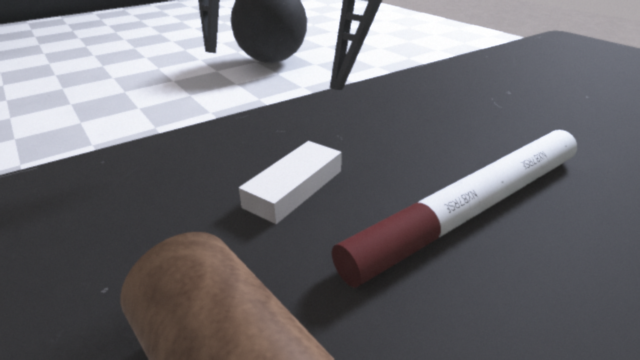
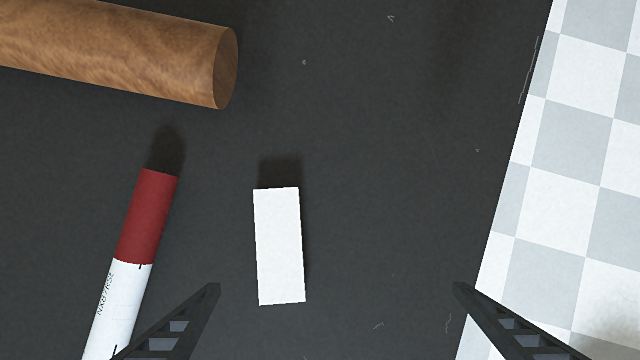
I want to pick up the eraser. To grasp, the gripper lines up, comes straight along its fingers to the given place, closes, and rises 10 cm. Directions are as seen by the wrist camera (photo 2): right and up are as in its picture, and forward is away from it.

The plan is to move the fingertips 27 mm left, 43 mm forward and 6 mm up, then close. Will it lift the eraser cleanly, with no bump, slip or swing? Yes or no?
Yes
